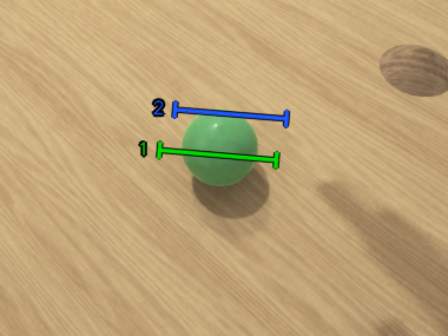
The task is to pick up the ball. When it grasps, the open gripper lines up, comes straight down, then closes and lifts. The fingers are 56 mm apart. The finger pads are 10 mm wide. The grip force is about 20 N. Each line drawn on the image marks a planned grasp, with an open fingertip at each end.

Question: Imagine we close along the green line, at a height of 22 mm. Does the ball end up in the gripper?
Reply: Yes.
